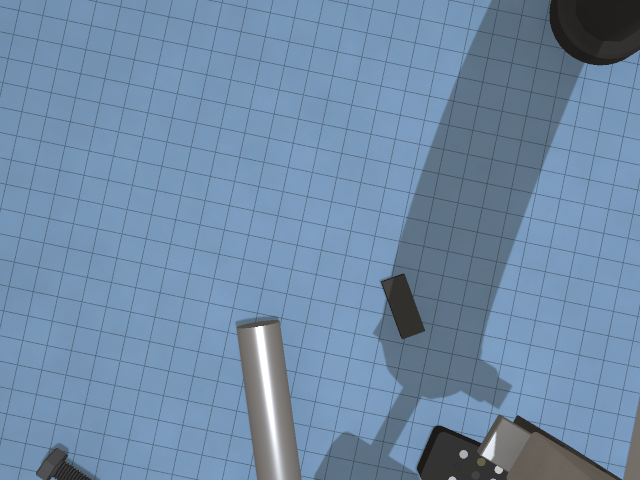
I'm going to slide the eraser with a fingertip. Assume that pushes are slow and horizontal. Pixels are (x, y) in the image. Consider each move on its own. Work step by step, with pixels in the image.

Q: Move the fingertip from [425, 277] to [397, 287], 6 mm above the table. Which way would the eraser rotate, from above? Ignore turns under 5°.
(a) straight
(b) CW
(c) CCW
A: Center of mass: [402, 306]
Looking along the push, its line passes 17 mm right of the center of mass.
Pushing on the right turns it counterclockwise.
Answer: c

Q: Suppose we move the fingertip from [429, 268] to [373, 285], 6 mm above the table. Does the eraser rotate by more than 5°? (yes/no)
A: Center of mass: [402, 306]
Looking along the push, its line passes 24 mm right of the center of mass.
Pushing on the right turns it counterclockwise.
Answer: yes

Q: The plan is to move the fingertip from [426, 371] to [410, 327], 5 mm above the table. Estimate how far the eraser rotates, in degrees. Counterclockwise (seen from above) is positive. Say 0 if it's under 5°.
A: Center of mass: [402, 306]
The line of the push goes through the center of mass.
That leaves almost no lever to turn it.
Answer: 0

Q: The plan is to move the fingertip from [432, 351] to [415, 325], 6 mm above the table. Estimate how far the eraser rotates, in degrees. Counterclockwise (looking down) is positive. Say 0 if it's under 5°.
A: Center of mass: [402, 306]
The line of the push goes through the center of mass.
That leaves almost no lever to turn it.
Answer: 0

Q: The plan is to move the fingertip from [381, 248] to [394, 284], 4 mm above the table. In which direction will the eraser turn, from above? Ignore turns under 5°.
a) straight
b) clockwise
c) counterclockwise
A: Center of mass: [402, 306]
The line of the push goes through the center of mass.
That leaves almost no lever to turn it.
Answer: a
